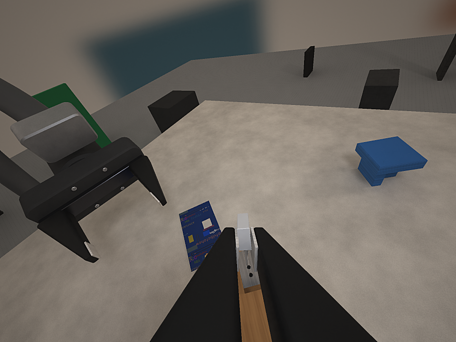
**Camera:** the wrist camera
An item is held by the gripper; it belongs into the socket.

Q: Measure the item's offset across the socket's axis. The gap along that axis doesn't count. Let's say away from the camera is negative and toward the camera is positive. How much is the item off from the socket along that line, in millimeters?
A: +6.8 mm

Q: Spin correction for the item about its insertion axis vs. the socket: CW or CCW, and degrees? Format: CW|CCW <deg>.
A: CCW 11

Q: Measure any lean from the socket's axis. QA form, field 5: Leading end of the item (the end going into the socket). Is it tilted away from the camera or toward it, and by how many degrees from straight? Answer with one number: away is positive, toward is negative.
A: -29°

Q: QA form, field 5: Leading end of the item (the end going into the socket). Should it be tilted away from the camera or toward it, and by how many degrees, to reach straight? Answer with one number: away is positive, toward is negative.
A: 29°
